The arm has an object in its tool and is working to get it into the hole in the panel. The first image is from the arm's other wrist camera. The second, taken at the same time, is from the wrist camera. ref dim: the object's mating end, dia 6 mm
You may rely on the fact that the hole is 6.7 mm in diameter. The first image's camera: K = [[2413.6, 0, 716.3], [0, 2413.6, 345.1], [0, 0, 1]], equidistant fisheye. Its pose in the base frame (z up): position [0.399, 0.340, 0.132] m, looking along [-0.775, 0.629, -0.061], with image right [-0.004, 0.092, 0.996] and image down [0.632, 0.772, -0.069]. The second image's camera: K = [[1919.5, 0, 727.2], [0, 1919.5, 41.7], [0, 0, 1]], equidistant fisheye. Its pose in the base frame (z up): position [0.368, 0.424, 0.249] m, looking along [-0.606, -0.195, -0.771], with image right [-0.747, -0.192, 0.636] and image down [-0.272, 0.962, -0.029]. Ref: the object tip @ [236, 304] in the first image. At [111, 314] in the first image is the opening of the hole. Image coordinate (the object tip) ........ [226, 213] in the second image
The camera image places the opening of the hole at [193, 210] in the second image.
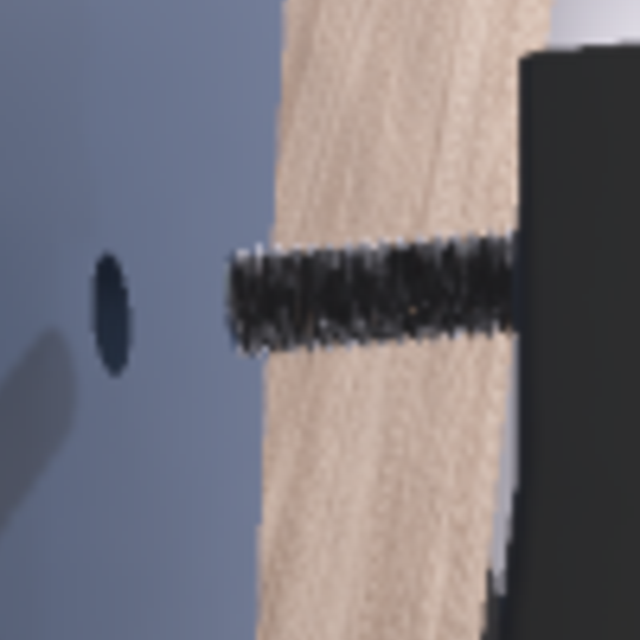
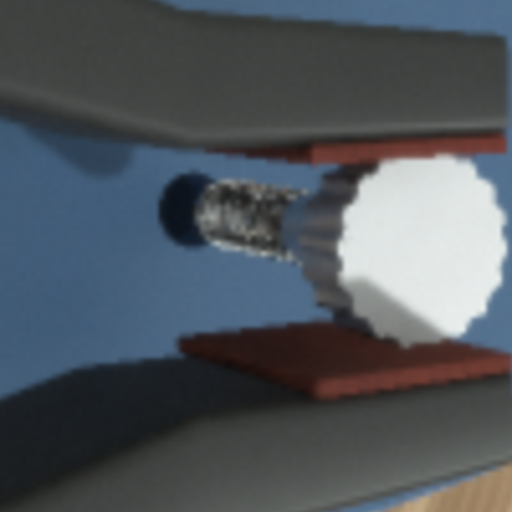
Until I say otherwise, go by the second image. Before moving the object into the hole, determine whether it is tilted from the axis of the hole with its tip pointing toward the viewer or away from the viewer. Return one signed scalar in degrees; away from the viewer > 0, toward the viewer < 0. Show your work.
If it were straight, the object would be seen about 25° from end-on
It's seen about 27° from end-on
Its rear end leans 27 - 25 = 2° away from the viewer, so its tip points toward the viewer
Final answer: -2
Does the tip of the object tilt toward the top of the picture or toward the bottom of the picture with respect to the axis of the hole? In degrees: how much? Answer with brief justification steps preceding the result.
Tip at [226, 213]
30 mm back along its center line: [410, 245]
If it were straight, that would be at [399, 232]
The difference has a component of 11.7 px toward the bottom of the picture
At about 13.9 px/mm, that's 11.7 / 13.9 = 0.8 mm
Its rear end leans asin(0.8 / 30) = 2° that way, so its tip points toward the top of the picture
Final answer: up, 2°
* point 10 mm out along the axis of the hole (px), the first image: [289, 301]
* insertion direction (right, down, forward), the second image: [-0.64, 0.03, 0.77]
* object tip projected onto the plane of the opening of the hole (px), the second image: [193, 209]
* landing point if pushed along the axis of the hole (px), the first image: [111, 313]
